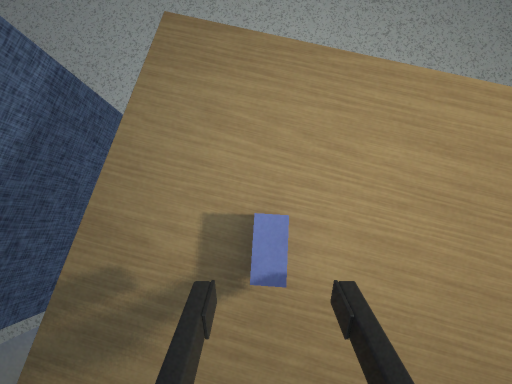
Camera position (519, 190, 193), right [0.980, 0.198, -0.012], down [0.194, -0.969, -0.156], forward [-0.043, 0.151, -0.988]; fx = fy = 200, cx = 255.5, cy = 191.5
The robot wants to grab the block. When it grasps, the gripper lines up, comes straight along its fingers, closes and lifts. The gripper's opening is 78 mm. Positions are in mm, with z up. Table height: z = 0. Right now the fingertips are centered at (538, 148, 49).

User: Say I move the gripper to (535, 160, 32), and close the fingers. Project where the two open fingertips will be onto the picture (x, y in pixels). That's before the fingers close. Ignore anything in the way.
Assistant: (220, 266) and (321, 265)

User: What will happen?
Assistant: It's held firmly, and lifts cleanly.

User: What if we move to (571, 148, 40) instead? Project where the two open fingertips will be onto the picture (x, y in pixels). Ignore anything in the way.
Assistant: (263, 296) and (373, 296)

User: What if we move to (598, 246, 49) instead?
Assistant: (324, 169) and (431, 168)
